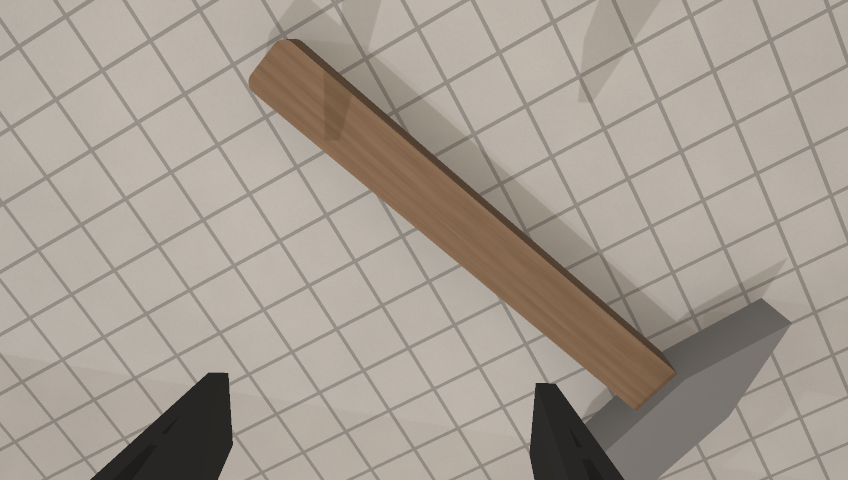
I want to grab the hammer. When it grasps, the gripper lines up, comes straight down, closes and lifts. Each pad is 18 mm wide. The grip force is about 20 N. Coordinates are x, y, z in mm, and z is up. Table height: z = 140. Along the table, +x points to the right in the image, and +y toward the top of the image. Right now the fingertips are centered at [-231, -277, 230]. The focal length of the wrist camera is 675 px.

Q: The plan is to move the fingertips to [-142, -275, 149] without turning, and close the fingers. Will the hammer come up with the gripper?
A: No

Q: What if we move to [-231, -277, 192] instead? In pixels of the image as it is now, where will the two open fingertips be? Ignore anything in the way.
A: [270, 334] and [512, 342]

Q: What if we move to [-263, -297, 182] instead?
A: [175, 382] and [398, 389]

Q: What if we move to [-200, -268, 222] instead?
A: [373, 358] and [666, 368]

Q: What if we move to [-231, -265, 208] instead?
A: [252, 317] and [522, 326]

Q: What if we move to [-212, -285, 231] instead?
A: [318, 445] and [616, 454]

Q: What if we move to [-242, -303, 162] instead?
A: [262, 366] and [463, 373]

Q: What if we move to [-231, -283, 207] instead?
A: [258, 382] and [518, 390]
